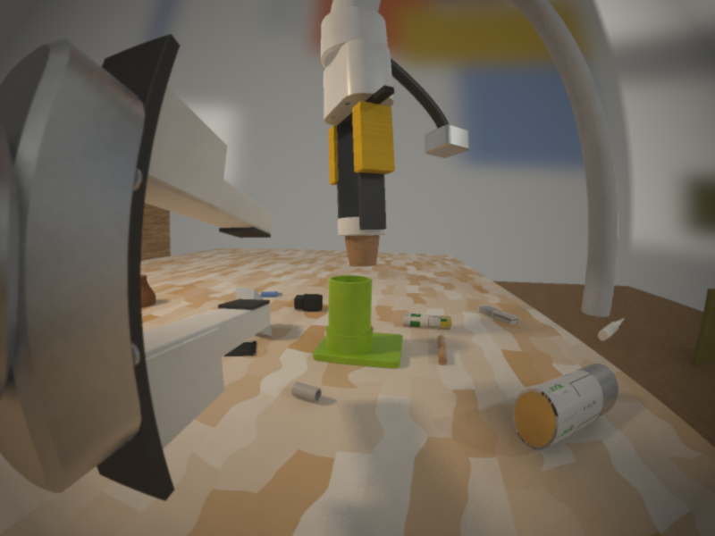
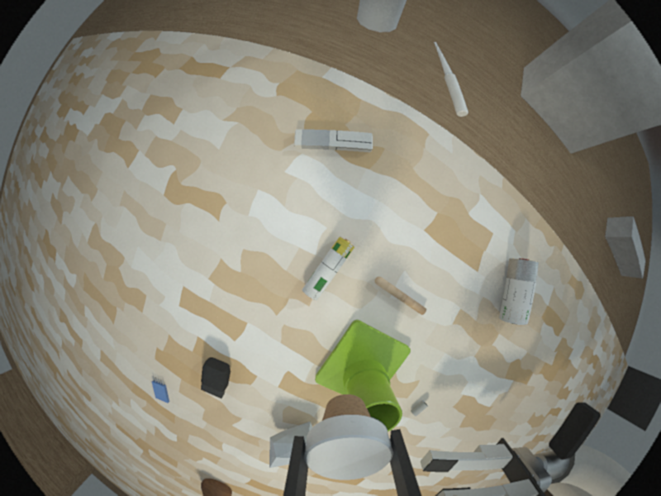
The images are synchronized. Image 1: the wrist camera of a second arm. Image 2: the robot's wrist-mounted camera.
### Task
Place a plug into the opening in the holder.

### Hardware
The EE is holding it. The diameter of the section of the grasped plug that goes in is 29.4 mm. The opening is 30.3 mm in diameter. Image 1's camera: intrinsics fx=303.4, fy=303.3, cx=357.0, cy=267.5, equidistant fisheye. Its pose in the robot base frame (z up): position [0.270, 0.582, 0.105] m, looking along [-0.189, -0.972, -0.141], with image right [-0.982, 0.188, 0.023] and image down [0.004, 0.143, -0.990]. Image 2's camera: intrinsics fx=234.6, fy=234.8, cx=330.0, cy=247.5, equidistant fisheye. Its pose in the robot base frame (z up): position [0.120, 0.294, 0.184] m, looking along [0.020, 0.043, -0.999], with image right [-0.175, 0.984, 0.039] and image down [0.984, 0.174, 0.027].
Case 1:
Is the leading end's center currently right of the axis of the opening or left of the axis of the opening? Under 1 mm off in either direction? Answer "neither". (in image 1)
right

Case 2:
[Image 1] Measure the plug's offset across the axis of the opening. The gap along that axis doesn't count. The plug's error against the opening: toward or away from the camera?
Away

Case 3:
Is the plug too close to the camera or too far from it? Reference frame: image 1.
Too far

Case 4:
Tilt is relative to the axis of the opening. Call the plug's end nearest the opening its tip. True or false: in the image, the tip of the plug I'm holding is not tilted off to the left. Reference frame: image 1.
True

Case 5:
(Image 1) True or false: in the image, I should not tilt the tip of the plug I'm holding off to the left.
False
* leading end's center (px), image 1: [362, 265]
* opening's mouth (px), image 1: [350, 278]
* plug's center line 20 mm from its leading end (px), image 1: [362, 242]
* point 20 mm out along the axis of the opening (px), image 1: [350, 253]
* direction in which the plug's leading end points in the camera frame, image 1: [0.03, 0.99, 0.11]
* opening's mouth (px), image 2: [378, 419]
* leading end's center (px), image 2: [345, 408]
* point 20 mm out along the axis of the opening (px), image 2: [384, 439]
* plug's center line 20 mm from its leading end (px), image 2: [347, 431]
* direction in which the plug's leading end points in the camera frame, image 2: [0.01, -0.07, 1.00]
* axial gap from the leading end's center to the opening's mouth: 7 mm
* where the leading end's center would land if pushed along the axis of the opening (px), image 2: [344, 401]
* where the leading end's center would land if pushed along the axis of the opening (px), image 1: [362, 273]

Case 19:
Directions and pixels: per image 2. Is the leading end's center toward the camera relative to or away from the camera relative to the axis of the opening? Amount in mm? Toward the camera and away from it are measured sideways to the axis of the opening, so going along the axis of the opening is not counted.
toward, 25 mm

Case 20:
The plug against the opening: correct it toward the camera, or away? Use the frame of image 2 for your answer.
away

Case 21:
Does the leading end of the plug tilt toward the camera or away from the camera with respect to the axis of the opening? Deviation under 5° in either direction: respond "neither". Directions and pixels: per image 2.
neither
